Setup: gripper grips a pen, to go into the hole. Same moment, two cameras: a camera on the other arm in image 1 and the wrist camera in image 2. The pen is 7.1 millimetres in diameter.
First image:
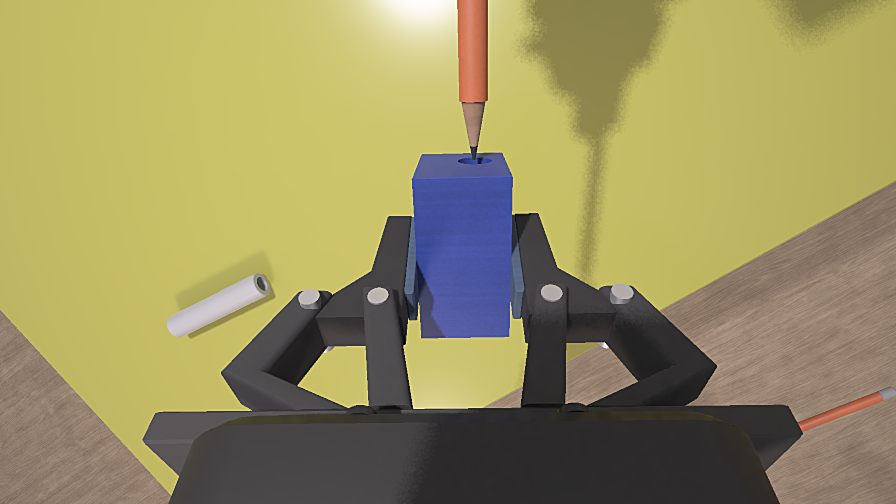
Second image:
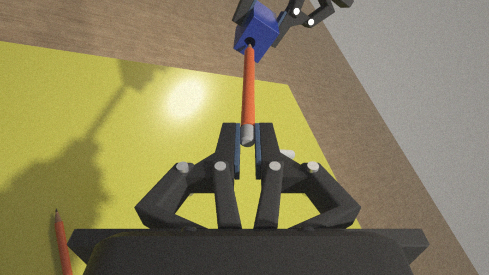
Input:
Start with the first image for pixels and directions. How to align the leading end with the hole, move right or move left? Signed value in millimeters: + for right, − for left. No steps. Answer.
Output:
0
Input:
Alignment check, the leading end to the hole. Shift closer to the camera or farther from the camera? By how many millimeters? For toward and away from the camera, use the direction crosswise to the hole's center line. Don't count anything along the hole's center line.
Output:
0 mm
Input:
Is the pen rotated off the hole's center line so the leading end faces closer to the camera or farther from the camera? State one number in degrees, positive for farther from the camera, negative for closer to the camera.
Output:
0
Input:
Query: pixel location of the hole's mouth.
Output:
(474, 160)
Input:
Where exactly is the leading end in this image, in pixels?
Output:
(474, 159)
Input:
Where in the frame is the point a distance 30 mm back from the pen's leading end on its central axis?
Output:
(472, 33)
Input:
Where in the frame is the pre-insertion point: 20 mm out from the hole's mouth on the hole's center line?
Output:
(474, 79)
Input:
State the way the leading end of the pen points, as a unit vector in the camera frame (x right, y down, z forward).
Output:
[0.03, 0.93, 0.38]
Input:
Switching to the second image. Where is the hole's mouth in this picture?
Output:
(249, 42)
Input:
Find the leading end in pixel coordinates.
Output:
(249, 43)
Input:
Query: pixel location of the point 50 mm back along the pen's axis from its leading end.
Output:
(248, 78)
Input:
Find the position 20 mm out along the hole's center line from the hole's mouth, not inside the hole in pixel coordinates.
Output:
(249, 54)
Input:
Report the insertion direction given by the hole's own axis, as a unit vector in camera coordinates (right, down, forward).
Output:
[0.02, -0.69, 0.72]
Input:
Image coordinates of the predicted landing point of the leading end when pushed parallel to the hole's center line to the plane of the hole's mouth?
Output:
(249, 43)
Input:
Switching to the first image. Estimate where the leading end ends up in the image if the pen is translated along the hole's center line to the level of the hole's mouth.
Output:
(474, 160)
